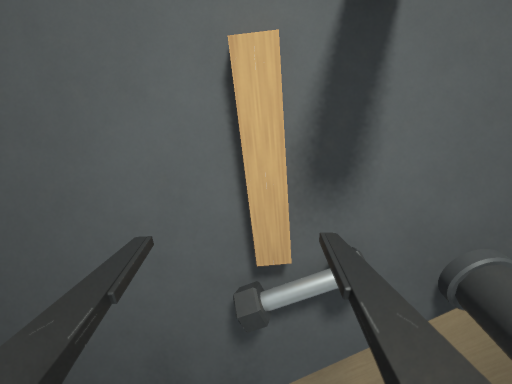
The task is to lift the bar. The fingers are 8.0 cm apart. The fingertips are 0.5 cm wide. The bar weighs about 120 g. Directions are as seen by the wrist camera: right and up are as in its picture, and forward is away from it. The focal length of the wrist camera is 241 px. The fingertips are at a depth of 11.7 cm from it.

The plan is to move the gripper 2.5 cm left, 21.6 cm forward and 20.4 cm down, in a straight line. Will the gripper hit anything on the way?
No.

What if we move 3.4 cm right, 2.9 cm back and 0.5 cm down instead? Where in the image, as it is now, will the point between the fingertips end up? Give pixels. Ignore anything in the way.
(324, 266)

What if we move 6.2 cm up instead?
(236, 110)
